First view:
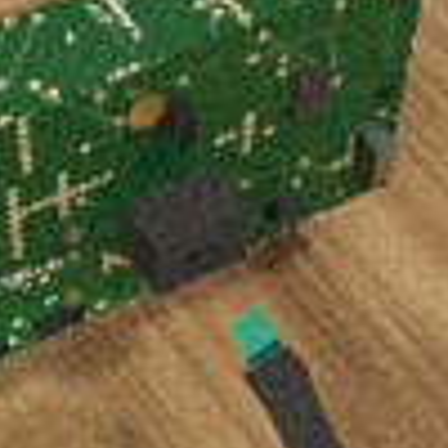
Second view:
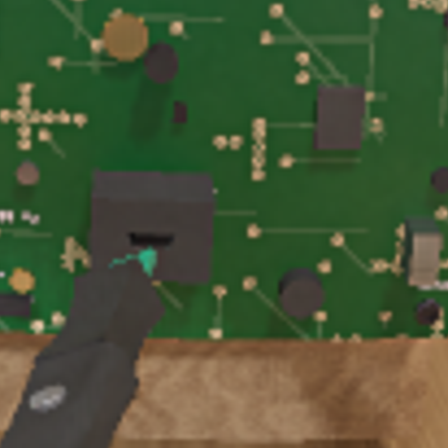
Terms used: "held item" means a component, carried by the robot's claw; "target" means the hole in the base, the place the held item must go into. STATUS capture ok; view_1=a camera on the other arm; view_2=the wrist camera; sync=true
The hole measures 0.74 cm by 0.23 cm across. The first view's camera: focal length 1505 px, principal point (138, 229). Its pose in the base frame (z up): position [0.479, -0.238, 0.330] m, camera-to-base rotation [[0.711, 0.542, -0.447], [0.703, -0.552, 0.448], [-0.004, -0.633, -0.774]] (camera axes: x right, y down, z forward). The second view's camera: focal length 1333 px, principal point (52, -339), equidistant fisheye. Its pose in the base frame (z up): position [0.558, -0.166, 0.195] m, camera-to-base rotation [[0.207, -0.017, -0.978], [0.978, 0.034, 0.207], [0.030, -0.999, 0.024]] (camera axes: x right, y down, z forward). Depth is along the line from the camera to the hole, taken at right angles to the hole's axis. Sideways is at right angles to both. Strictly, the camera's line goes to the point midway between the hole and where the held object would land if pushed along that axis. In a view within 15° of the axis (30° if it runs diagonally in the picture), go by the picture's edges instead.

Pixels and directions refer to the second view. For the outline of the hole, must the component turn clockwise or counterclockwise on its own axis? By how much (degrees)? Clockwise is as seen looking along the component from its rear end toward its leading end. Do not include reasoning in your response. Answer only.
27° clockwise
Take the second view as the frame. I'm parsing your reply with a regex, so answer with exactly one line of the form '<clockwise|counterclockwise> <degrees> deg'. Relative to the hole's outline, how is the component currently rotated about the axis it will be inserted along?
counterclockwise 27 deg
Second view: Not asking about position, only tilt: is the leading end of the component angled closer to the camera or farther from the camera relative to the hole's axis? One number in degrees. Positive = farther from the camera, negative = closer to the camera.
0
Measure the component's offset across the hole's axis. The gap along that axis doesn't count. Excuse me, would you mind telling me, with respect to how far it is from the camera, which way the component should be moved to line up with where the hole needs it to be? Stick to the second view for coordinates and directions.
Farther from the camera
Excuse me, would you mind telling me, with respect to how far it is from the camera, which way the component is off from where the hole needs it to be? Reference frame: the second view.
Too near the camera
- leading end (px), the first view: (245, 316)
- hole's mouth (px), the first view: (202, 254)
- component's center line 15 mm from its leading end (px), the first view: (280, 382)
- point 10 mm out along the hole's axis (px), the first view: (230, 291)
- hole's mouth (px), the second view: (151, 241)
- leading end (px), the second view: (135, 261)
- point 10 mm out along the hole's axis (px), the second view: (151, 266)
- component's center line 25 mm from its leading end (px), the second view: (103, 335)
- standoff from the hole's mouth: 19 mm
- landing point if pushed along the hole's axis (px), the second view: (135, 213)
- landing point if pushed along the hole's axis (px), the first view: (191, 243)
